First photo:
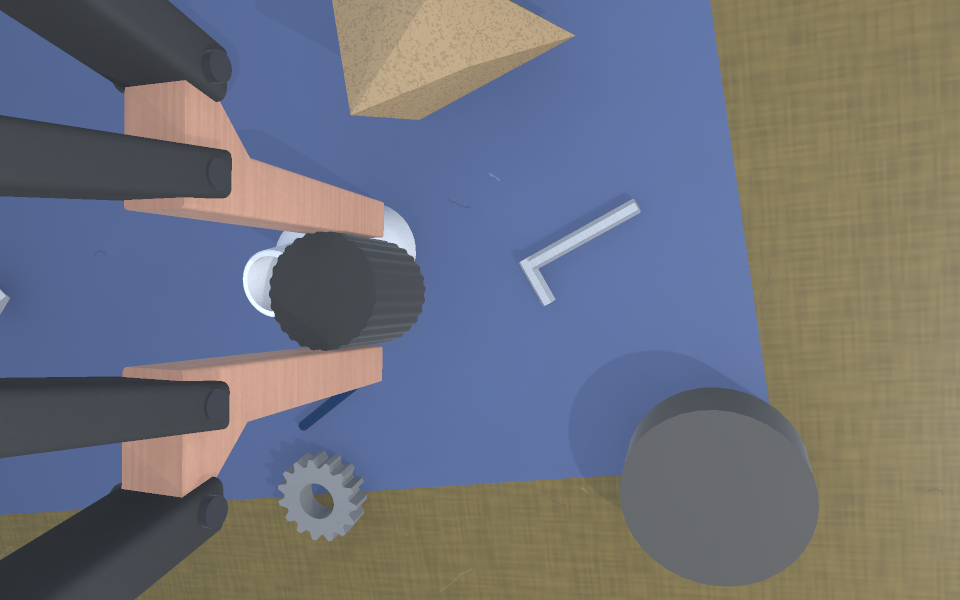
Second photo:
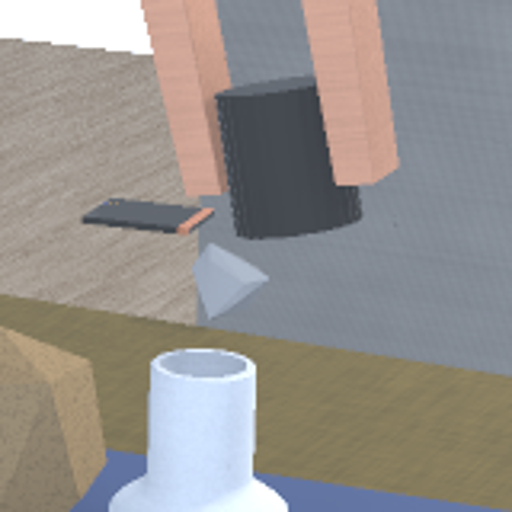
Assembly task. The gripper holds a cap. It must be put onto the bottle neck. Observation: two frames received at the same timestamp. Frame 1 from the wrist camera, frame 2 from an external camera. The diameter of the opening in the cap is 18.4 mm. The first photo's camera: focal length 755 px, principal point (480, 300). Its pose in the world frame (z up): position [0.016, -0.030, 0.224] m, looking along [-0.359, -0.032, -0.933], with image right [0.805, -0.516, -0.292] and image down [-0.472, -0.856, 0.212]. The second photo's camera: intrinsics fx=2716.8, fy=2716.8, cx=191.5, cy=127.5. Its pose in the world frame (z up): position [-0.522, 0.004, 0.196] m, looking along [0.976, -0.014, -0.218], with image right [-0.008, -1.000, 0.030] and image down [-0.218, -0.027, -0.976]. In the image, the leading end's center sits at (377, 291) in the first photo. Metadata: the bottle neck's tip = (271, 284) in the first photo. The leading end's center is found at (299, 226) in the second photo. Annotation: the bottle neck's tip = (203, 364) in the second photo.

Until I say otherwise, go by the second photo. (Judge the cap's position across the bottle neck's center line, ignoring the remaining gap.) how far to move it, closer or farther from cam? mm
closer, 33.1 mm

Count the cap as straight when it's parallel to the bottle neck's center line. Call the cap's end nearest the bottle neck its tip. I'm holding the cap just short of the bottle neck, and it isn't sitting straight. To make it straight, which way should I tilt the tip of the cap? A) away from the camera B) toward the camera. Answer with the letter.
A

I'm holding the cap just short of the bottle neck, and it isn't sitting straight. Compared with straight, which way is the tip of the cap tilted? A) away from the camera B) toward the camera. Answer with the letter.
B

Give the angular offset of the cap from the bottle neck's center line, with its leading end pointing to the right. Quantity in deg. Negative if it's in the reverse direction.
10
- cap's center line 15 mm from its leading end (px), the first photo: (346, 291)
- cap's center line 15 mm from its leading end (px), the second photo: (286, 141)
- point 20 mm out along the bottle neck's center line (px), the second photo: (207, 247)
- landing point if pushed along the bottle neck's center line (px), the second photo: (295, 310)
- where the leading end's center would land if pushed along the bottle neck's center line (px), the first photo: (404, 278)

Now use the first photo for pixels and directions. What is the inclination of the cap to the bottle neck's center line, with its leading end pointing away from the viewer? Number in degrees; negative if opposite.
5

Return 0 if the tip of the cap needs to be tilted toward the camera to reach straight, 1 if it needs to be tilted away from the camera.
0
